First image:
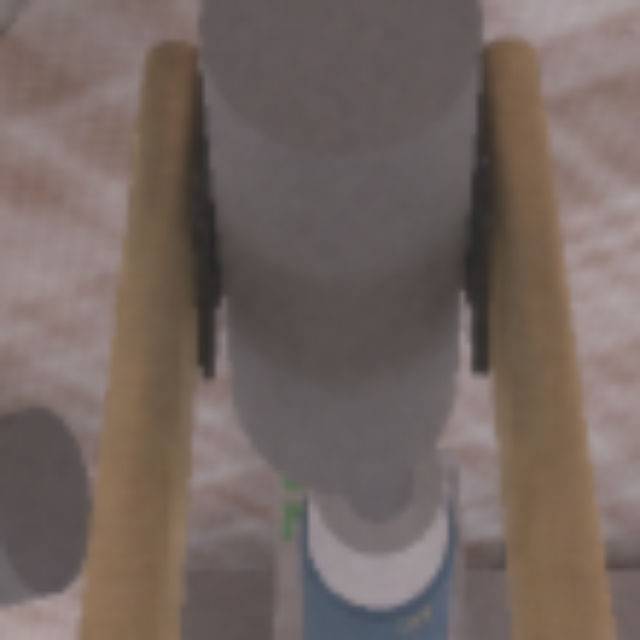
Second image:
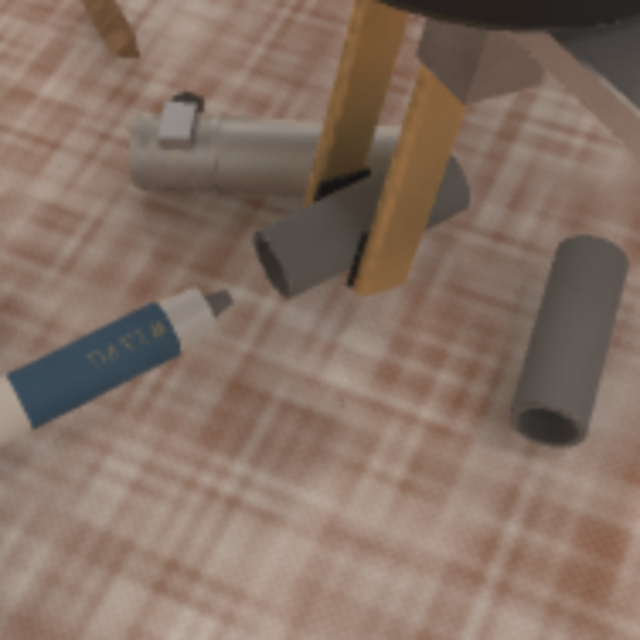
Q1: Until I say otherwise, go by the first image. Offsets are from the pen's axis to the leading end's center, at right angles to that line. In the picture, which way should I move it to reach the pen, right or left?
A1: right
